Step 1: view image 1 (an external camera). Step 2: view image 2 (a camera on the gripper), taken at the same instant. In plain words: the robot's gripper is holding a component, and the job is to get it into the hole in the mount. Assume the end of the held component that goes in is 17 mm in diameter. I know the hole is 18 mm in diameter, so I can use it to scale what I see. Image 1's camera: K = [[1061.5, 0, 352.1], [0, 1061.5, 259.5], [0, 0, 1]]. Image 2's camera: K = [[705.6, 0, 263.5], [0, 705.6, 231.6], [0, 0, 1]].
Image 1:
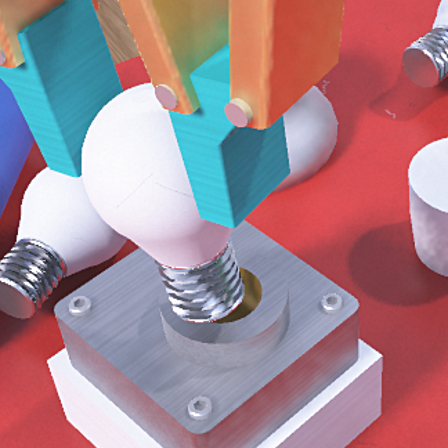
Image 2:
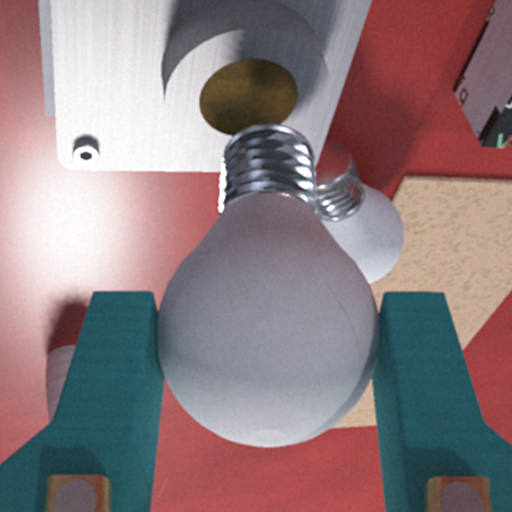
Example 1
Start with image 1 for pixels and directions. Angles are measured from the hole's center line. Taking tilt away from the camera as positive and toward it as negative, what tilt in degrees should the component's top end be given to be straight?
-7°
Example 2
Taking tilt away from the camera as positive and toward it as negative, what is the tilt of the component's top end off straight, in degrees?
+7°
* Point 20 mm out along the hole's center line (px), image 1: (215, 233)
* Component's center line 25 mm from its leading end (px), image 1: (181, 211)
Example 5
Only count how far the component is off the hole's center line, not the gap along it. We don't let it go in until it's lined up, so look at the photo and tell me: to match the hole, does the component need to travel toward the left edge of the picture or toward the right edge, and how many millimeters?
Toward the right edge, 3.4 mm
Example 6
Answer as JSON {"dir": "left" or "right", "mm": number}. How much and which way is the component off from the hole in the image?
{"dir": "left", "mm": 3.4}
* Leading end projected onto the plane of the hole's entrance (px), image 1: (212, 318)
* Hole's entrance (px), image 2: (248, 99)
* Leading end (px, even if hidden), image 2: (268, 155)
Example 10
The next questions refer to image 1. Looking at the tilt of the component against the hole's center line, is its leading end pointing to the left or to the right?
Right
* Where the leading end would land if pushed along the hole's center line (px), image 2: (262, 129)
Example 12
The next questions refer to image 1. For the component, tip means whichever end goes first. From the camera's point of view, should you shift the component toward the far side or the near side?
The far side
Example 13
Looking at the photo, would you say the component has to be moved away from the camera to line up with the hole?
Yes
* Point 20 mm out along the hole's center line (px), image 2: (267, 179)
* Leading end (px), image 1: (209, 298)
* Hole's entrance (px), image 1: (223, 293)
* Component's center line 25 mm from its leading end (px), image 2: (268, 266)
